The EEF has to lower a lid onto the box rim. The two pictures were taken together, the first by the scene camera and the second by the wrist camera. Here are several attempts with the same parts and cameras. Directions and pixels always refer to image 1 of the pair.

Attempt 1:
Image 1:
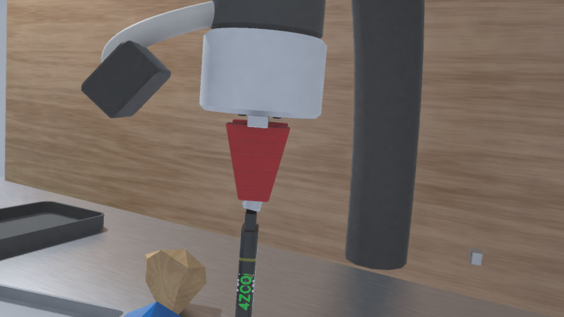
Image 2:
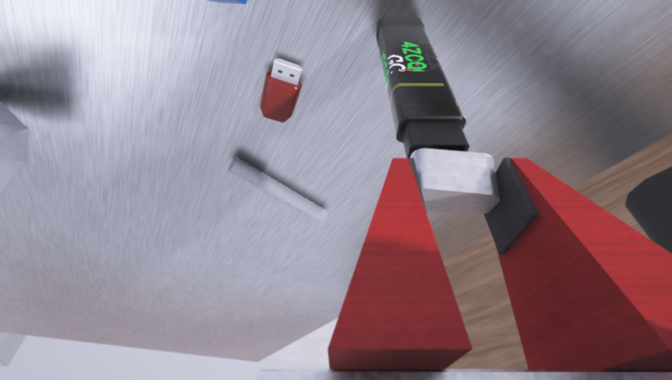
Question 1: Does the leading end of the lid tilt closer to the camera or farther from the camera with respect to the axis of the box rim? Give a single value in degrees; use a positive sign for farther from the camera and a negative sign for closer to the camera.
7
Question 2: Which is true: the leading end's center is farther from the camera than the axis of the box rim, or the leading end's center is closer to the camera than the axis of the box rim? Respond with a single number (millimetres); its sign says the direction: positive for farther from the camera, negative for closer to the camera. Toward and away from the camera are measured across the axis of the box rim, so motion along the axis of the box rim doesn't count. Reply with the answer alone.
2
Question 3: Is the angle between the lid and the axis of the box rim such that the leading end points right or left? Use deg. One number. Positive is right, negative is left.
-11
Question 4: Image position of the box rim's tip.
[251, 211]
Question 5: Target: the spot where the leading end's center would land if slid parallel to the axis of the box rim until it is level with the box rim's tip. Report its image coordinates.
[251, 210]

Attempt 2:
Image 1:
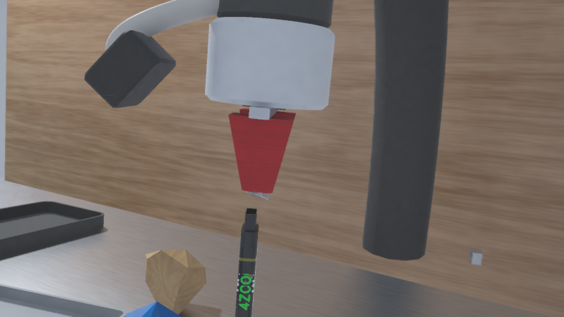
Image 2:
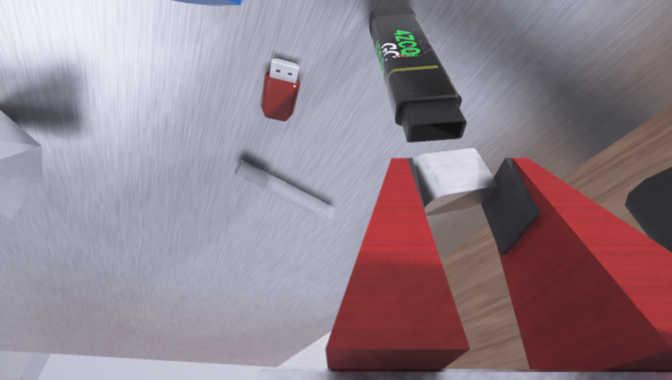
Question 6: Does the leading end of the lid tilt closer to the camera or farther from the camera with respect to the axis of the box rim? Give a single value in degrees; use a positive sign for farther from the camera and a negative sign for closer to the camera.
-14
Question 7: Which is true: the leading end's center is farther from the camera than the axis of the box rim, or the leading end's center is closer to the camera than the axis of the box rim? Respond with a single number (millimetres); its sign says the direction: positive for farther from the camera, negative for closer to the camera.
-2
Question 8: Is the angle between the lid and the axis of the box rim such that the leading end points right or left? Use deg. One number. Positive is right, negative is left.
-14
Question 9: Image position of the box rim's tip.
[251, 211]
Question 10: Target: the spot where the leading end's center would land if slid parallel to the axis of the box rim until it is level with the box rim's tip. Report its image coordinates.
[255, 212]
